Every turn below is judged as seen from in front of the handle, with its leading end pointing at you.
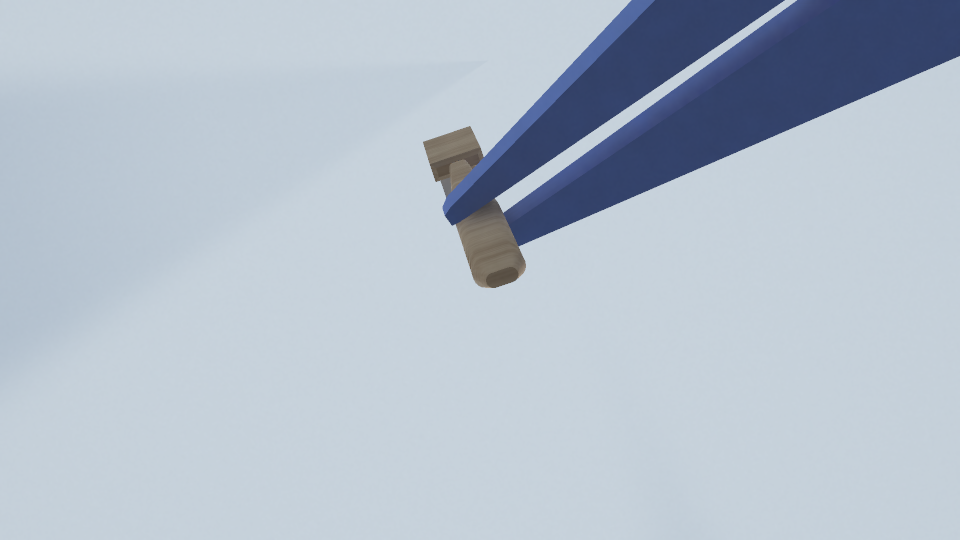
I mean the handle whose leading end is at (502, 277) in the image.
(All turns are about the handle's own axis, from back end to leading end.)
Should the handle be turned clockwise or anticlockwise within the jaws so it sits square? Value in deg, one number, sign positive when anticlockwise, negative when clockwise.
17
